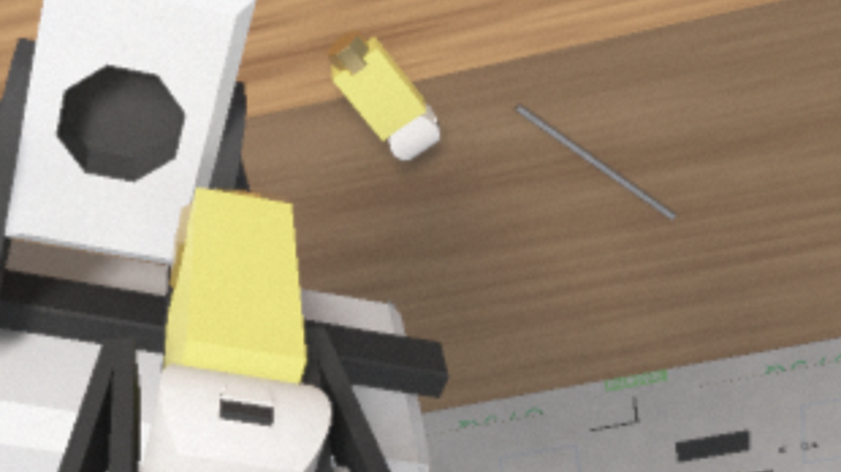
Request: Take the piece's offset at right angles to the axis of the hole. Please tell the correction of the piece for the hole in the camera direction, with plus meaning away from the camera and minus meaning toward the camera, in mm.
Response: -15 mm
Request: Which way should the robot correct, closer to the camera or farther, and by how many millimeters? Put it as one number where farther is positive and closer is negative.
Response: -15 mm
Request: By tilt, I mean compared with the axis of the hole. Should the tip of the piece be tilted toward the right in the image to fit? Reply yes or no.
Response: no
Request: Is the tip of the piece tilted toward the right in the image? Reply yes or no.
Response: yes
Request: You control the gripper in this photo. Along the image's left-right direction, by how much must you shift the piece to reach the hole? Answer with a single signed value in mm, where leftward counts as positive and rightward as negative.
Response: +15 mm
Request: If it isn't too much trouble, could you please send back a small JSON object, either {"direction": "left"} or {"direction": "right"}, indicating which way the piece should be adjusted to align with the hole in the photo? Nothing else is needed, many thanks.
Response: {"direction": "left"}
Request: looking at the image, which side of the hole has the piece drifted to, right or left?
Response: right
